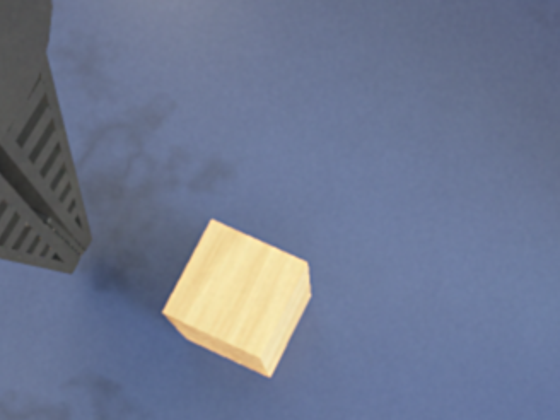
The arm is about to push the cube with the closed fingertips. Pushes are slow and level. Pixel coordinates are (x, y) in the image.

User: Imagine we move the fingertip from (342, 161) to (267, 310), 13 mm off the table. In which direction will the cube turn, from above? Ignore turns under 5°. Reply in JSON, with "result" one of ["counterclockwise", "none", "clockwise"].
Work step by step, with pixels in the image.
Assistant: In the image, it goes mostly down.
The center of mass is at (242, 303).
The push's line passes right of the center of mass.
Pushing down, right of the center of mass, turns it clockwise.
Answer: {"result": "clockwise"}
